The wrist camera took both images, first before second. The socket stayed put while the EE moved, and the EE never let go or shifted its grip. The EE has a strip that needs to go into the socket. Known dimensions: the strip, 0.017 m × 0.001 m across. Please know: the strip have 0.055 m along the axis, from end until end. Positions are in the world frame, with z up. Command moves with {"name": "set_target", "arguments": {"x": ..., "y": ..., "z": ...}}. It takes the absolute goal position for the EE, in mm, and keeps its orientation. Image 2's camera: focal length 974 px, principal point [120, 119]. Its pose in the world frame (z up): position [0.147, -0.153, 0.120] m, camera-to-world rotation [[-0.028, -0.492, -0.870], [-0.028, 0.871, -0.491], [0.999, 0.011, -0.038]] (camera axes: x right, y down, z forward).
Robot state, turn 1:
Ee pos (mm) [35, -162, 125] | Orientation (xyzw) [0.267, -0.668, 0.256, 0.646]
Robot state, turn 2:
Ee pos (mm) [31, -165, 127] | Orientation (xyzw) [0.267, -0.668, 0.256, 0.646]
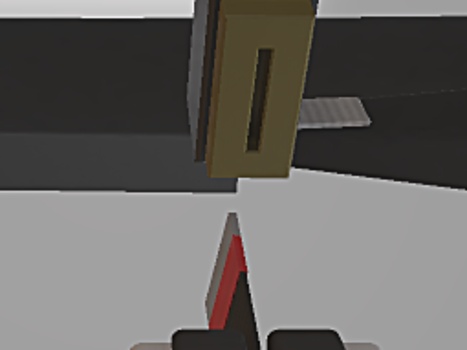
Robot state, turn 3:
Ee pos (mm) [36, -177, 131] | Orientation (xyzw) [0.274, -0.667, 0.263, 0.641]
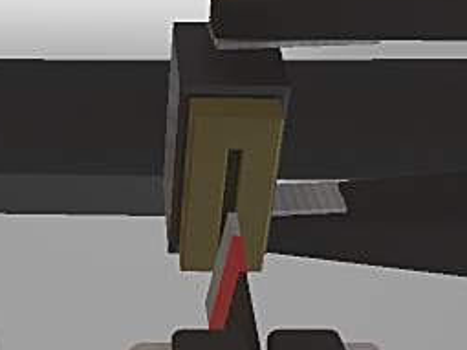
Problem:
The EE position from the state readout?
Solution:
[36, -177, 131]
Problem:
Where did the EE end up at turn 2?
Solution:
[31, -165, 127]
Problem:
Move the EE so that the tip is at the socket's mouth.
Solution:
{"name": "set_target", "arguments": {"x": 31, "y": -188, "z": 133}}
